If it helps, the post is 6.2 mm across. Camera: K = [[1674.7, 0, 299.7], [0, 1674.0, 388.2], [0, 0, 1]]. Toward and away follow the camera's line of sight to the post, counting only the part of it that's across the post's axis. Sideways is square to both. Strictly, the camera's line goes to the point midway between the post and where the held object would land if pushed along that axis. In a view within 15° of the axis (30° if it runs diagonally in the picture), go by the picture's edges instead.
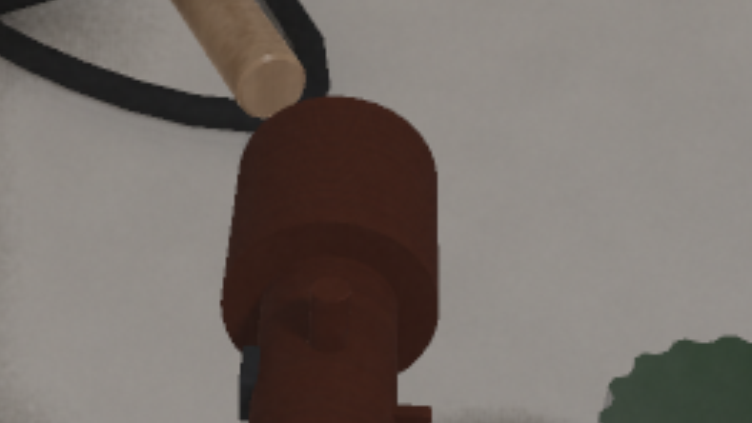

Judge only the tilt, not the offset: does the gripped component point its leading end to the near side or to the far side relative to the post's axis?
Far side

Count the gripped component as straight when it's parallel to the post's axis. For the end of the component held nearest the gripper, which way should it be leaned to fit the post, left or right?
right

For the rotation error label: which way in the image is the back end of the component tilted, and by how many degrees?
Left, 21°

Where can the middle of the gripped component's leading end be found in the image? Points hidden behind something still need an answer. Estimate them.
[337, 179]

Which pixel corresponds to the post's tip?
[272, 88]

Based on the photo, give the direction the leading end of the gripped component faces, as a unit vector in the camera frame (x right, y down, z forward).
[0.05, -0.67, 0.74]

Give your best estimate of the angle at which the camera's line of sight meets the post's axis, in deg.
38

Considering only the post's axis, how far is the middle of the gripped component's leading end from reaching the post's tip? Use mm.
14.2 mm

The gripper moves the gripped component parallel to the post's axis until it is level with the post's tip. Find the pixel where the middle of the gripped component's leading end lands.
[272, 86]

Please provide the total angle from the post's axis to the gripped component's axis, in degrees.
24
